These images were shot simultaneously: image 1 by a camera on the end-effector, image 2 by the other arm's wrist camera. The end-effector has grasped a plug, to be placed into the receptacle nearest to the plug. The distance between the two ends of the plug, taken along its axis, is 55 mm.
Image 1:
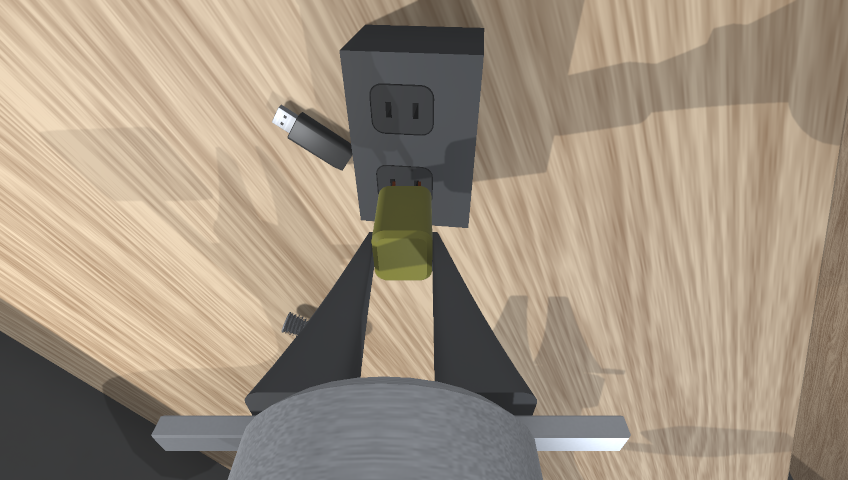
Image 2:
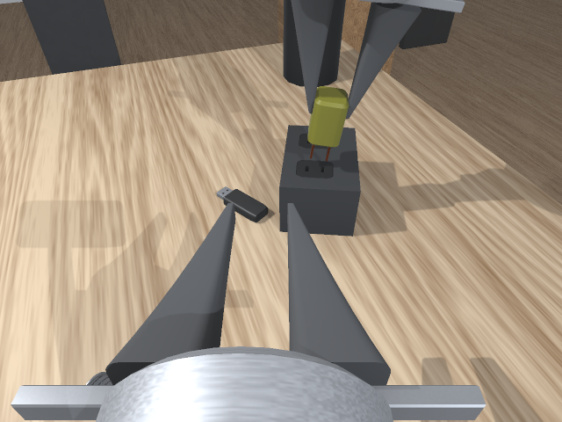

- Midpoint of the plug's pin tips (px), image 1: x=406, y=186
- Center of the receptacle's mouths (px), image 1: x=404, y=185
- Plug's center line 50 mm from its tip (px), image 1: x=403, y=252
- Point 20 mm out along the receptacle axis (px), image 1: x=398, y=207
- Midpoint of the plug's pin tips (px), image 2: x=318, y=157
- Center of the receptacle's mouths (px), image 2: x=314, y=169
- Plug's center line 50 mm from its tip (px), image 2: x=331, y=101
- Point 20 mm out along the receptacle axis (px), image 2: x=316, y=148
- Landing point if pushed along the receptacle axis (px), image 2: x=317, y=165
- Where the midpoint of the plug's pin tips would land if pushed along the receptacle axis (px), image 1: x=409, y=178
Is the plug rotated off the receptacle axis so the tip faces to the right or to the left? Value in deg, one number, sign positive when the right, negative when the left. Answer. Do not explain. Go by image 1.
-7
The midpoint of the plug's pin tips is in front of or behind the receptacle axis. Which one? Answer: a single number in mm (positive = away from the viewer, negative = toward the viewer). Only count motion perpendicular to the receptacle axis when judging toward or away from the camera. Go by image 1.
-5.2
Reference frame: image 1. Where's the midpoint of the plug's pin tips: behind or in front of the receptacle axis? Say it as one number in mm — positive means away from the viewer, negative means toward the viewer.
-5.2
